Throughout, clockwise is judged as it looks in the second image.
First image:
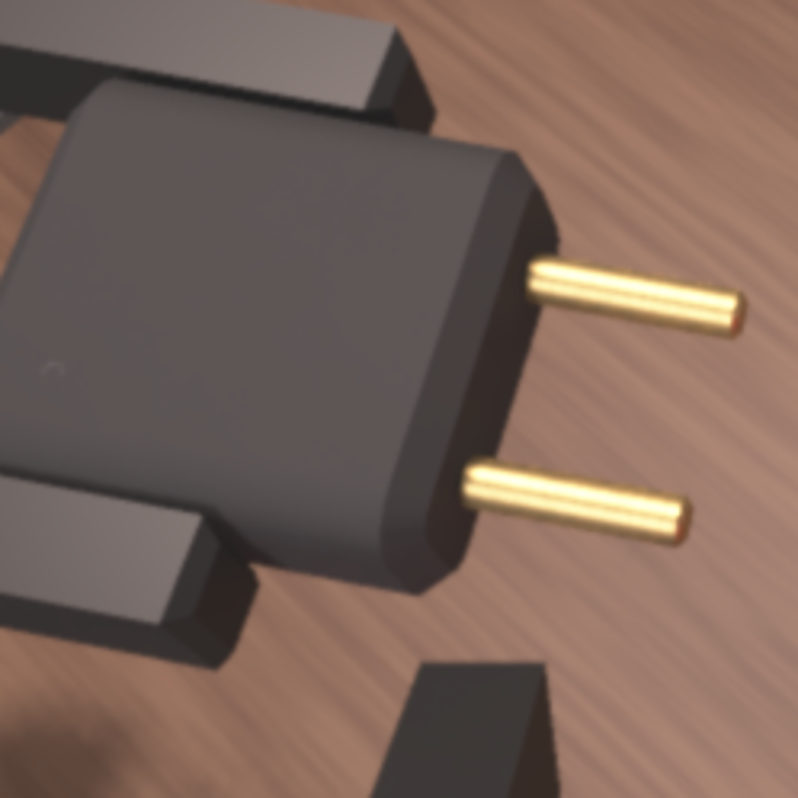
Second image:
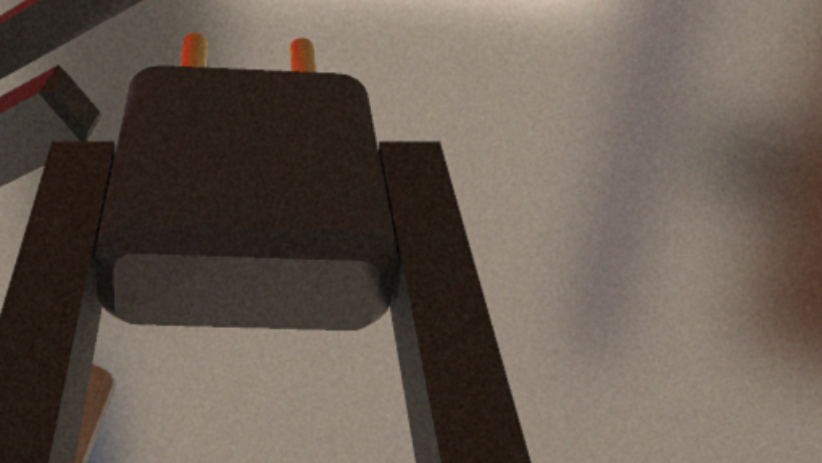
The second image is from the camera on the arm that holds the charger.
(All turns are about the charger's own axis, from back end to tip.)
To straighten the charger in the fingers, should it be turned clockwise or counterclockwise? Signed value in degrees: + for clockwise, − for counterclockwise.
-3
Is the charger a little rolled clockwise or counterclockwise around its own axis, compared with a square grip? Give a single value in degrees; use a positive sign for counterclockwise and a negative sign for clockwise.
-3
